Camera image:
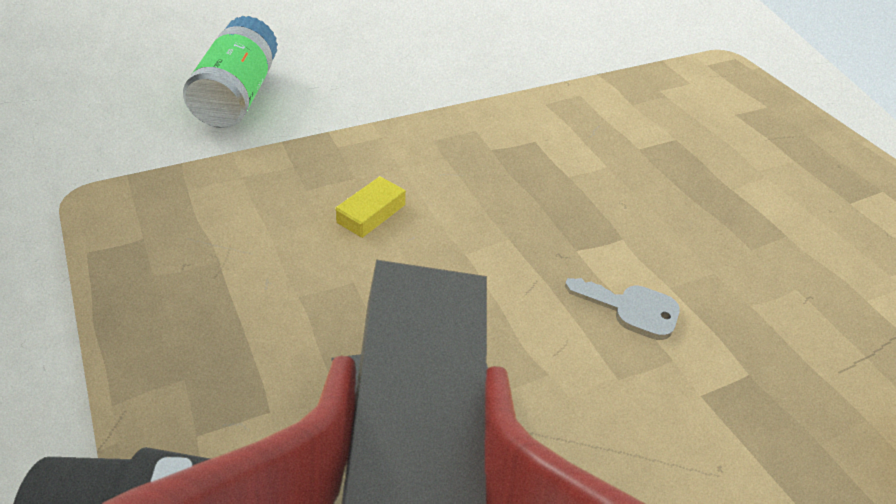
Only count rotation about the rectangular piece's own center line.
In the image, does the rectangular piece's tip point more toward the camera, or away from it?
Away
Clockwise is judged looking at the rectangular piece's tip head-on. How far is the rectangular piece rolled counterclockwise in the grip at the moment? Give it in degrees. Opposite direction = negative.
+7
